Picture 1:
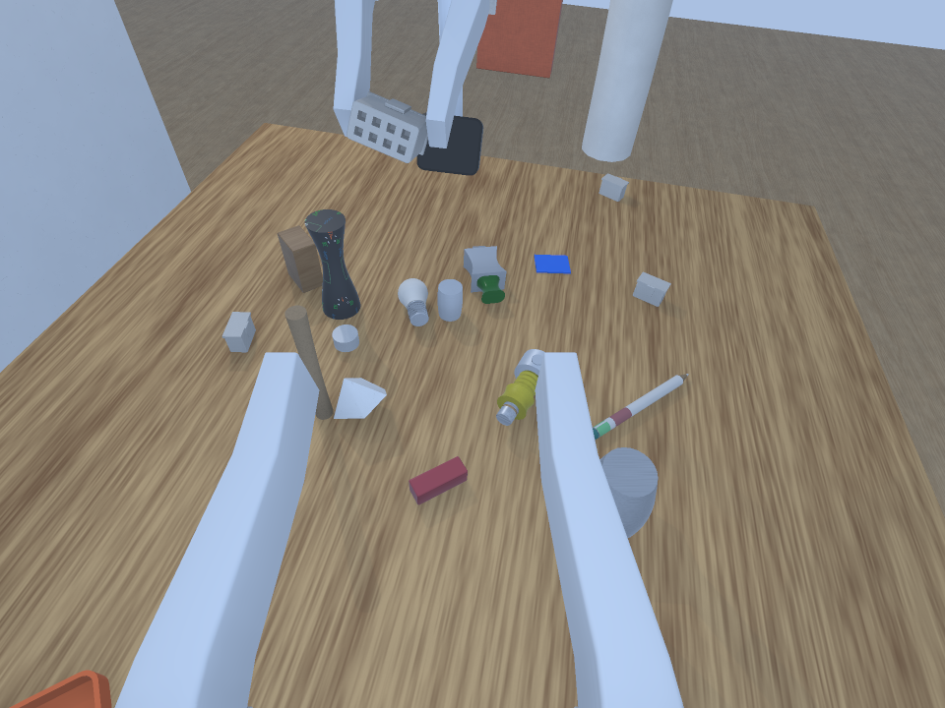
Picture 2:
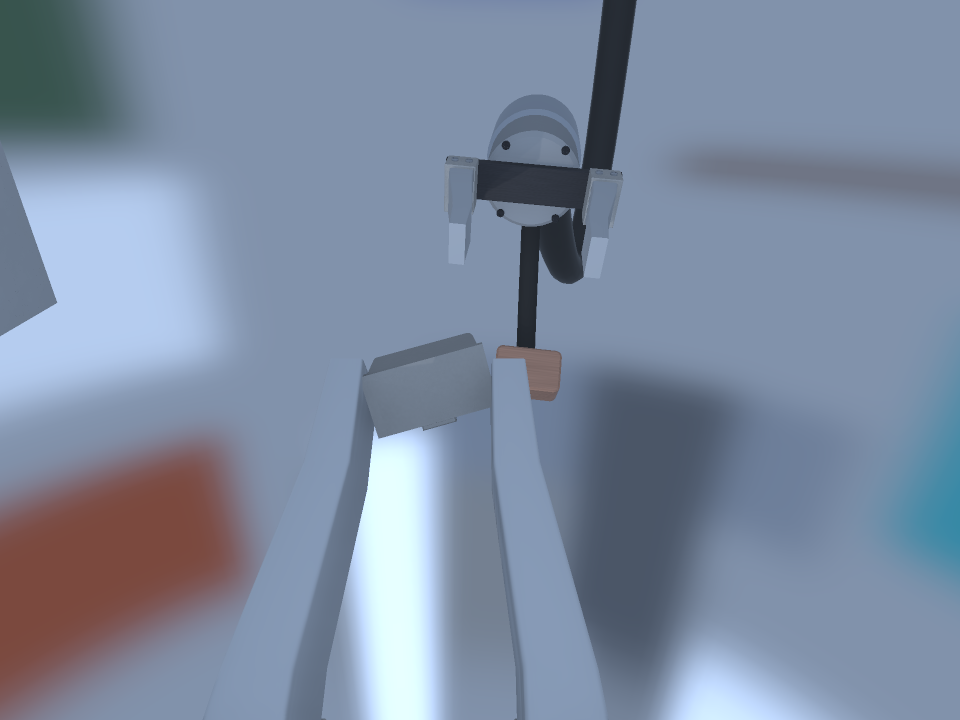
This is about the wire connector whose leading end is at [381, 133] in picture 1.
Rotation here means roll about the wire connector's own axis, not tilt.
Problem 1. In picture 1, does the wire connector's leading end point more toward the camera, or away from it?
toward
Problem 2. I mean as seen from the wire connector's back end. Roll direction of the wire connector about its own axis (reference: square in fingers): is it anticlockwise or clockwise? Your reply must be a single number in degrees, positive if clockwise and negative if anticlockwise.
-15
